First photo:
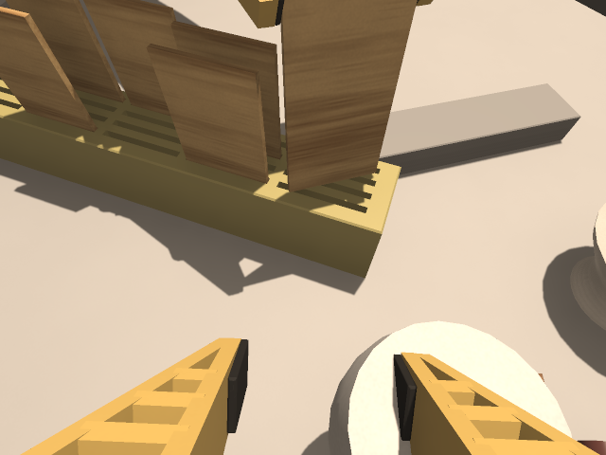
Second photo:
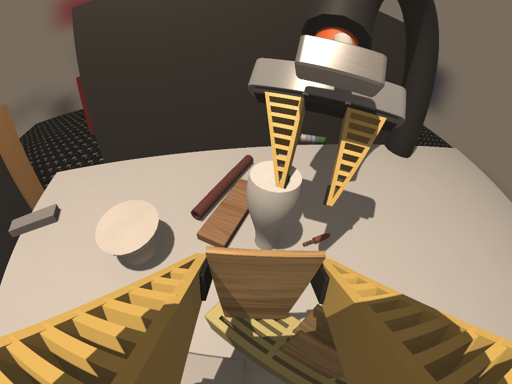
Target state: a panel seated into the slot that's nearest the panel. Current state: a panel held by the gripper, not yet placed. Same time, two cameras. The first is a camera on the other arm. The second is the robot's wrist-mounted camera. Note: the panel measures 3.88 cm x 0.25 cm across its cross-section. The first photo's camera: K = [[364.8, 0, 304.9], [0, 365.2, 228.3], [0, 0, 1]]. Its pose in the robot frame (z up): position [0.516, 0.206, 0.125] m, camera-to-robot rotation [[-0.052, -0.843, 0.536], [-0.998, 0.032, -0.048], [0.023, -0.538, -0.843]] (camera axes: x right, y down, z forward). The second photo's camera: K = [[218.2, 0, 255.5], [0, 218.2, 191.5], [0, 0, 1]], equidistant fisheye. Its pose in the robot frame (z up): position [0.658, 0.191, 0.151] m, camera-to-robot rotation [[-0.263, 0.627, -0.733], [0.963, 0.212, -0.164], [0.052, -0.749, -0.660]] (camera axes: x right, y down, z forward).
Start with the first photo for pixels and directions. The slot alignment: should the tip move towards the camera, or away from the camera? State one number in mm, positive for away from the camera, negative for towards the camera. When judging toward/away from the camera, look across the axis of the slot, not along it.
-0.4
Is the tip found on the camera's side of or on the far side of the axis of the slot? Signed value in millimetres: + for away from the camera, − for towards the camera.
0.4
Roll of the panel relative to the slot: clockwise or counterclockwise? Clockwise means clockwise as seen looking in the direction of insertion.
counterclockwise
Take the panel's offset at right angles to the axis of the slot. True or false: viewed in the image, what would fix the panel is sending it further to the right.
False
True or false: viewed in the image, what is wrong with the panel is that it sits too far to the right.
True
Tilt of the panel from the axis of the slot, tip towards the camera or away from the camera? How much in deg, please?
2 degrees towards
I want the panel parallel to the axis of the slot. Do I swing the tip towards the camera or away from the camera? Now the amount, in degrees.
2 degrees away
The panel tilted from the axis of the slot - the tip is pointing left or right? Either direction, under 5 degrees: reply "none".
none
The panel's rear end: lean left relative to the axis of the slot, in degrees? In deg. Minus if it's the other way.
1
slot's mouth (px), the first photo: [326, 184]
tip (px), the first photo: [332, 180]
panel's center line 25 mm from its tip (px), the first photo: [337, 134]
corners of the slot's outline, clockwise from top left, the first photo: [285, 169], [372, 194], [370, 199], [282, 174]
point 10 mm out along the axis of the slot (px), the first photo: [328, 168]
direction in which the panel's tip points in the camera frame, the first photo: [-0.01, 0.57, 0.82]
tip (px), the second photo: [254, 316]
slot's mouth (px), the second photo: [257, 318]
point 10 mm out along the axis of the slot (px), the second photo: [258, 314]
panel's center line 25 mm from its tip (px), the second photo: [256, 307]
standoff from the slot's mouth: 2.2 mm
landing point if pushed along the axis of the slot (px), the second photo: [254, 317]
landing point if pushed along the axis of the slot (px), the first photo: [332, 183]
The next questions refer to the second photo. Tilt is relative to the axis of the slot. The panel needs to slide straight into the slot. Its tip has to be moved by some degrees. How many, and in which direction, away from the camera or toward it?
2 degrees, toward the camera.
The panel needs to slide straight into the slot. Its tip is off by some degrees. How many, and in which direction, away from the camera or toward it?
2 degrees, away from the camera.
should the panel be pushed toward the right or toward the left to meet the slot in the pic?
toward the right
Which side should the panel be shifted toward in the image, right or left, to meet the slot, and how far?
Right, 2.2 mm
